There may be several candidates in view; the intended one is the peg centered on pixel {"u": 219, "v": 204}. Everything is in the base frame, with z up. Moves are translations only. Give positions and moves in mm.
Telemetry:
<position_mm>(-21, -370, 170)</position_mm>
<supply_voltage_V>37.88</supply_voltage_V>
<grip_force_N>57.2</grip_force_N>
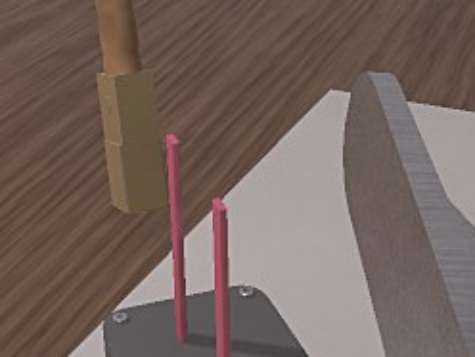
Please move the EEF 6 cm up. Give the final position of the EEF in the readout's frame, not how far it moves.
(-21, -370, 230)

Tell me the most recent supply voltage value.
37.88 V

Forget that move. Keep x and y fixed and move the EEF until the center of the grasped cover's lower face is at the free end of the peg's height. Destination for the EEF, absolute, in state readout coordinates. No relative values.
(-21, -370, 163)
